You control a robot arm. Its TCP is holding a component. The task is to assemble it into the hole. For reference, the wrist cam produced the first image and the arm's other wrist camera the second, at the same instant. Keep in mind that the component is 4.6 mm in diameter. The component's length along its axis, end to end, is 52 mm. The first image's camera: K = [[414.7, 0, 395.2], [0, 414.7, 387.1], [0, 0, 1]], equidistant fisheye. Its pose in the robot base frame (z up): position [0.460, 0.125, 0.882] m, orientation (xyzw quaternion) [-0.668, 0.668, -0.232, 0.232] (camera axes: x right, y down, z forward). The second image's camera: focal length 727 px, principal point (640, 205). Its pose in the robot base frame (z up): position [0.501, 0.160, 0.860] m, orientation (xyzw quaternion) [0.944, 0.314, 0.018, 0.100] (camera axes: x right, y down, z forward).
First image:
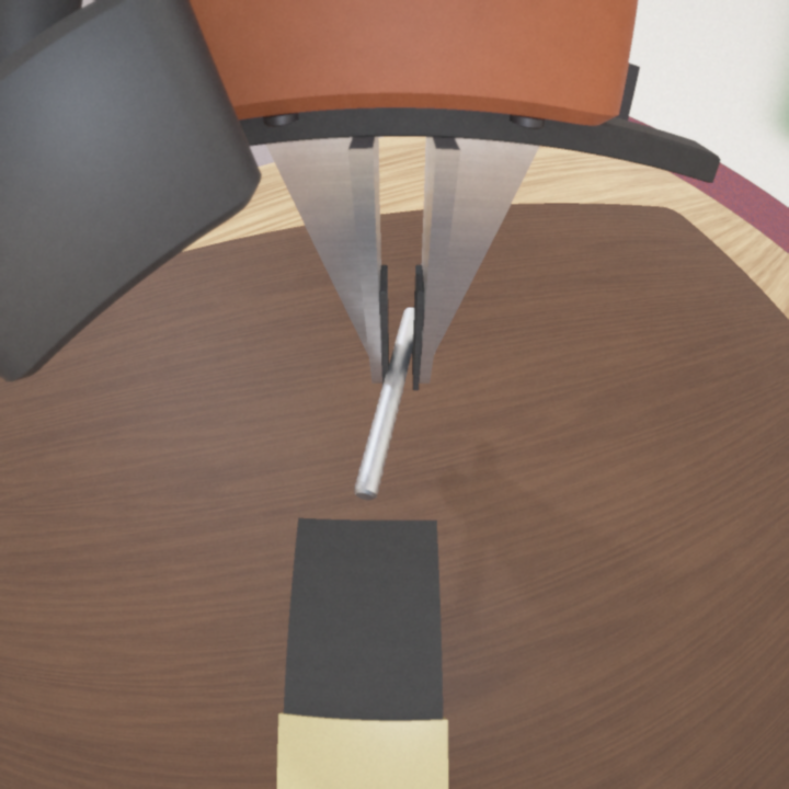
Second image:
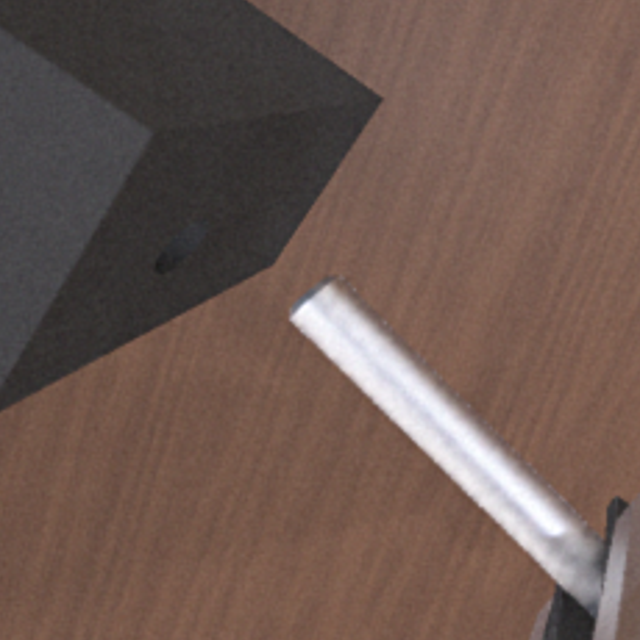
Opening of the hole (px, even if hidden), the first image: (376, 541)
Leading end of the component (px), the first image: (364, 496)
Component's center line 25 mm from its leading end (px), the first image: (391, 393)
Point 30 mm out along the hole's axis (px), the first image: (379, 405)
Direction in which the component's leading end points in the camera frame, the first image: [-0.20, 0.77, -0.60]
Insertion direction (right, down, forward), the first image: [0.00, 0.79, -0.62]
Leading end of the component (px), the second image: (310, 291)
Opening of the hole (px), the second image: (182, 246)
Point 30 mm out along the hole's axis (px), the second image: (522, 476)
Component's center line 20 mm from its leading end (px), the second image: (498, 477)
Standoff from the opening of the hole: 9.1 mm
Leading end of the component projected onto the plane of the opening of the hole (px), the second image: (204, 219)
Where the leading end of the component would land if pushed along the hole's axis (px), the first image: (363, 542)
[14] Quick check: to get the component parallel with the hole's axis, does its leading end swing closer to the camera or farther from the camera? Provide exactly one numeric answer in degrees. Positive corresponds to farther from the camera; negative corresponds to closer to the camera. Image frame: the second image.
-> 6
